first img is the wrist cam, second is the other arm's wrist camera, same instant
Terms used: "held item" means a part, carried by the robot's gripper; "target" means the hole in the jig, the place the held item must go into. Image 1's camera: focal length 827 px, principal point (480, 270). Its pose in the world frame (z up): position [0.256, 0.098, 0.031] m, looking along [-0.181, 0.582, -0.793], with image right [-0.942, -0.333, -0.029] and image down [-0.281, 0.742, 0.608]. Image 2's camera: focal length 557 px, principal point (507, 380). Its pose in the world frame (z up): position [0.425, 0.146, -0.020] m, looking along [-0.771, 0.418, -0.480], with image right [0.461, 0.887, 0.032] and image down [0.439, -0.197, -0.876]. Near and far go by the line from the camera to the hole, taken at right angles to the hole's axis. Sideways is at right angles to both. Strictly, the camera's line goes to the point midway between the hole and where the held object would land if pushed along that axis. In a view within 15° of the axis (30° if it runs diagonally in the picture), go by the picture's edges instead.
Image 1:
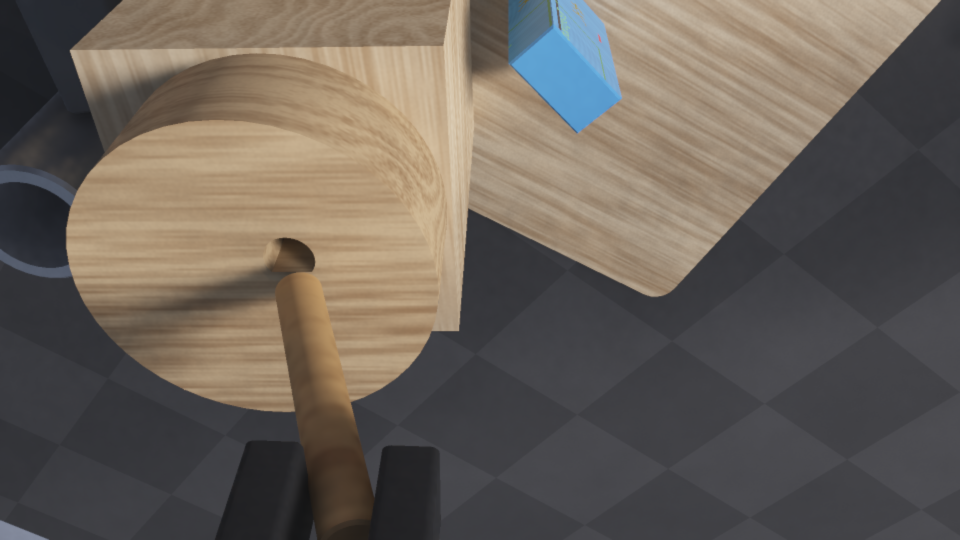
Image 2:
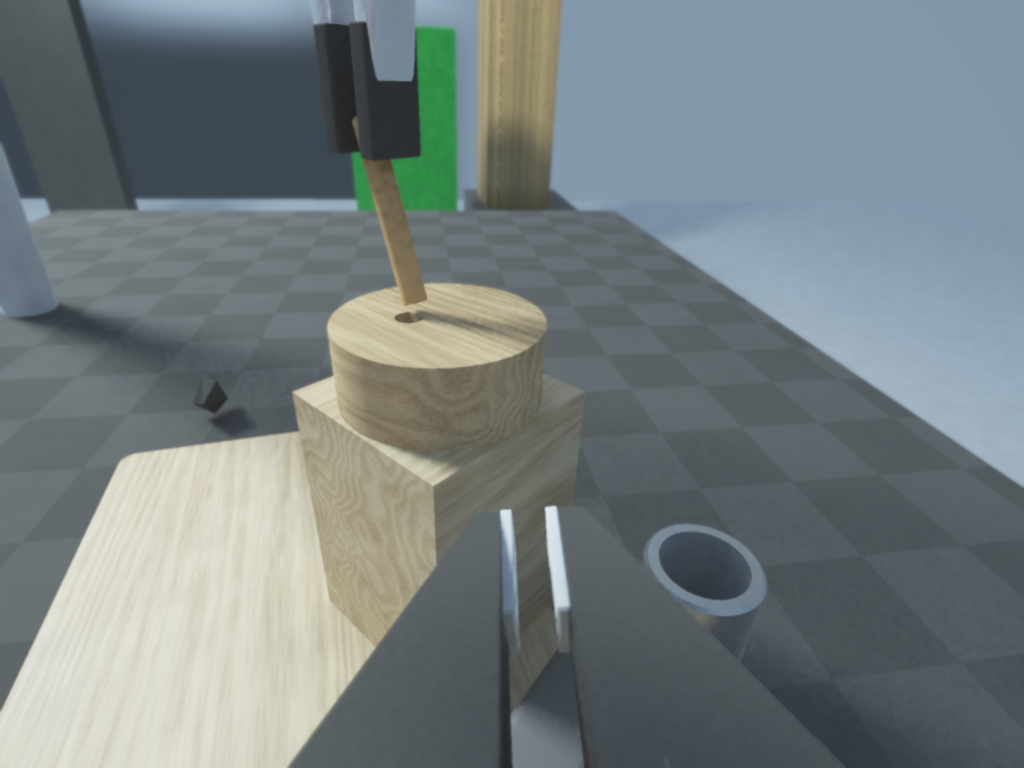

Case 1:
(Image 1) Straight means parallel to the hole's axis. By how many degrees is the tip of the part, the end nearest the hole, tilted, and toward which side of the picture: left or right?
17° to the left

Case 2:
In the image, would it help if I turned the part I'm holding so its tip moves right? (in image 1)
Yes

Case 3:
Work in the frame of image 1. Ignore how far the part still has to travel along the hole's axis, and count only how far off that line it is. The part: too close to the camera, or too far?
Too far

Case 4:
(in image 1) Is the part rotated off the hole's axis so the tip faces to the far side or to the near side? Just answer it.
far side

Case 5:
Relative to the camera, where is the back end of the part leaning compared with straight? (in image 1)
Toward the camera

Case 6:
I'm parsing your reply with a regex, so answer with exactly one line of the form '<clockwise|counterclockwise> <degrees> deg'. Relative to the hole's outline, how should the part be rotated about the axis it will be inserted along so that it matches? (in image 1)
counterclockwise 3 deg

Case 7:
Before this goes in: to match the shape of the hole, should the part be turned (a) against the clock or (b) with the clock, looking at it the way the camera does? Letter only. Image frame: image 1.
a

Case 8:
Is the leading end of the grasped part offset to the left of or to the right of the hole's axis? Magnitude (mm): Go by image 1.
3 mm right

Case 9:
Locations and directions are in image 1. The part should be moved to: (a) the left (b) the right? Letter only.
a
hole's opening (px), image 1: (289, 259)
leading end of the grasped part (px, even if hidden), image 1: (298, 289)
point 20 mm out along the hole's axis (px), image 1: (263, 331)
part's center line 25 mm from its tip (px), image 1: (317, 380)
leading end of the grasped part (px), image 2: (415, 302)
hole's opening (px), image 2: (409, 317)
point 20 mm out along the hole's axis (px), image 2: (406, 256)
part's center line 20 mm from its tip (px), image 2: (399, 240)
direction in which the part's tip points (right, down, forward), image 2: [0.22, 0.94, 0.28]
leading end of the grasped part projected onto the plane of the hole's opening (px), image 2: (416, 312)
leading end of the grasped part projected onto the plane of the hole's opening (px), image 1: (302, 277)
